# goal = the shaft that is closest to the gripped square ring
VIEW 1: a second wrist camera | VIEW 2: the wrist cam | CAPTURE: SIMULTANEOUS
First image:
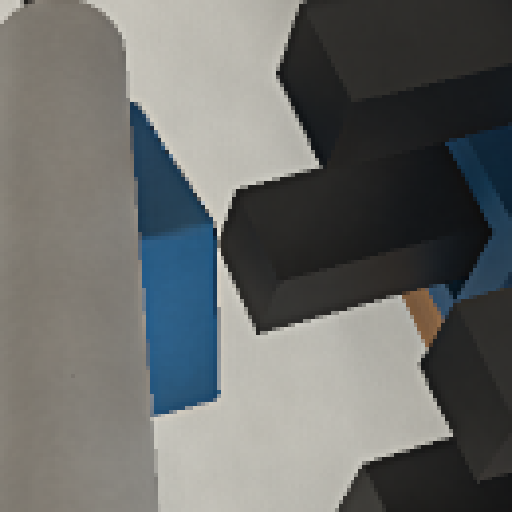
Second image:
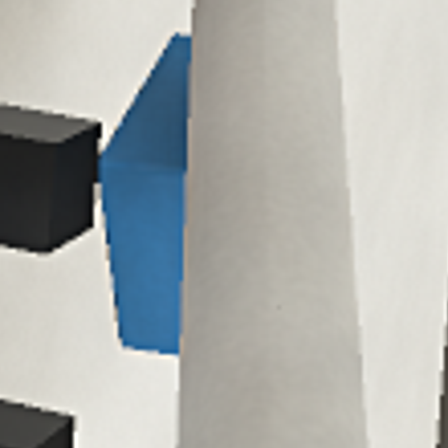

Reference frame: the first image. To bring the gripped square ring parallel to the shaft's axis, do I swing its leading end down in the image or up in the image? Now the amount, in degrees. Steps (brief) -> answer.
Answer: Leading end at [177, 248]
10 mm back along its center line: [63, 277]
If it were straight, that would be at [65, 277]
The difference has a component of 0.9 px up in the image
At about 12.23 px/mm, that's 0.9 / 12.23 = 0.1 mm
Its tail end leans asin(0.1 / 10) = 1° that way, so its leading end points down in the image
Answer: 1° up

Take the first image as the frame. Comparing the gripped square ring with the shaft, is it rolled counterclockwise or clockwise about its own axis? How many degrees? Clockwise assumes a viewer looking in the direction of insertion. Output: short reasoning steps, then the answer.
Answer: Across its leading end, its midline runs from [174, 156] to [180, 334]
Matched to the shaft, that would run from [191, 190] to [165, 301]
So it's rolled about 23° counterclockwise
Answer: 23° counterclockwise

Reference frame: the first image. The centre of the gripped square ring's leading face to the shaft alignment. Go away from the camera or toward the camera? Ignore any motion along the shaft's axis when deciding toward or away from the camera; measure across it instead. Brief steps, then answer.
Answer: The first image: leading end at [177, 248], shaft at [246, 262]
The second image: leading end at [147, 187], shaft at [75, 187]
Let g be the gap along the axis, d the offset away from the first image's camera, and s the offset downward in the first image
s ≈ -2.6 mm
In the first image it looks 5.2 mm out along the axis: 0.94 g + 0.34 d = 5.2
In the second image it looks -1.0 mm across the axis (down is positive): -0.99 d - 0.16 s = -1.0
Solving: g = 5.0 mm, d = 1.4 mm
Answer: Toward
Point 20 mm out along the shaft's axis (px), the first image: [20, 322]
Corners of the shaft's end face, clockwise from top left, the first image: [236, 188], [278, 281], [257, 334], [216, 244]
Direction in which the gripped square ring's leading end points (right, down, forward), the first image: [0.95, -0.22, 0.23]
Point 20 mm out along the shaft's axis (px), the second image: [312, 232]
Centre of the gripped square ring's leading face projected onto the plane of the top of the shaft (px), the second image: [90, 177]
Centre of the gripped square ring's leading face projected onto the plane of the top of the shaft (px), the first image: [232, 233]

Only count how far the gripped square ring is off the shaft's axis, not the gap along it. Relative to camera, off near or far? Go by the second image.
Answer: Far

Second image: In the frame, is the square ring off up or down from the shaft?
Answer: up

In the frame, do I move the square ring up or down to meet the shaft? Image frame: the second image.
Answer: down
